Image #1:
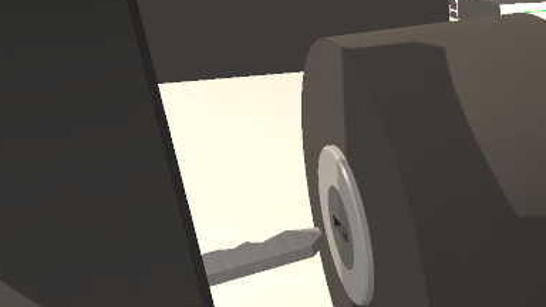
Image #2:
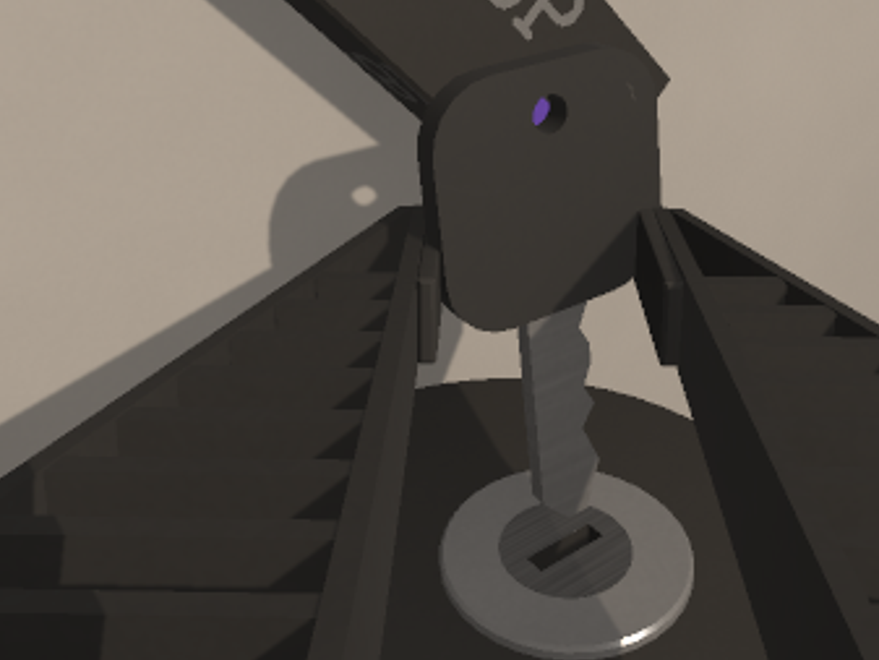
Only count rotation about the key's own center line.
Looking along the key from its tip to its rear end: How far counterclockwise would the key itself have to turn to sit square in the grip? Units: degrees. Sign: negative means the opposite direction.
31

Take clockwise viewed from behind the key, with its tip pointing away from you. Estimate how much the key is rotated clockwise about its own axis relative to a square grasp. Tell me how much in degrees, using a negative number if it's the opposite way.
-31

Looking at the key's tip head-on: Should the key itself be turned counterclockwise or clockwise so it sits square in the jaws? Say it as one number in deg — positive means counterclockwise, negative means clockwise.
31
